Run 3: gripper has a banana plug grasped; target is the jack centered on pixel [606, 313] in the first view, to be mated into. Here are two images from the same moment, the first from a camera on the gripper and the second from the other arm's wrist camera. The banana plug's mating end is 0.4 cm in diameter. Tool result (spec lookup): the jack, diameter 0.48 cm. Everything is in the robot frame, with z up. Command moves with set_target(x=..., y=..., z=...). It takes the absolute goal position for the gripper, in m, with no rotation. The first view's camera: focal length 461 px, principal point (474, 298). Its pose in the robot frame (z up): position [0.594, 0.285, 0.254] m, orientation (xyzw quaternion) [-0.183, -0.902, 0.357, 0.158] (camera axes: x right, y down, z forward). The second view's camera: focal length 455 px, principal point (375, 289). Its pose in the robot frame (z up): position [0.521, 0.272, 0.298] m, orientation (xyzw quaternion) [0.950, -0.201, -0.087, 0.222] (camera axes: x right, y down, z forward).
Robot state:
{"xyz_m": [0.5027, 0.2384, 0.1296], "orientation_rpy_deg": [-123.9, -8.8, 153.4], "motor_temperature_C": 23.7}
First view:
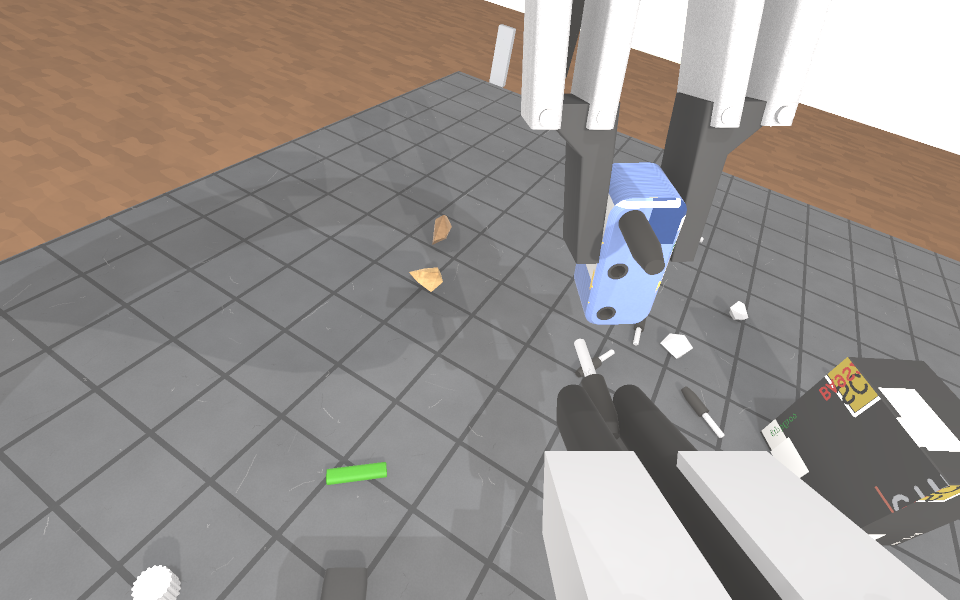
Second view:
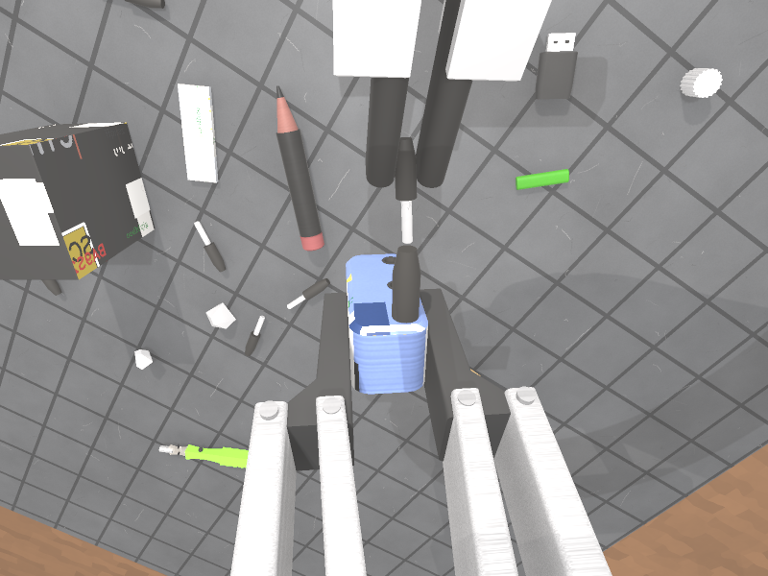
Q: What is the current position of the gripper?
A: [0.5027, 0.2384, 0.1296]

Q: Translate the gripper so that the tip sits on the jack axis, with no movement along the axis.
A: set_target(x=0.4973, y=0.2405, z=0.1435)
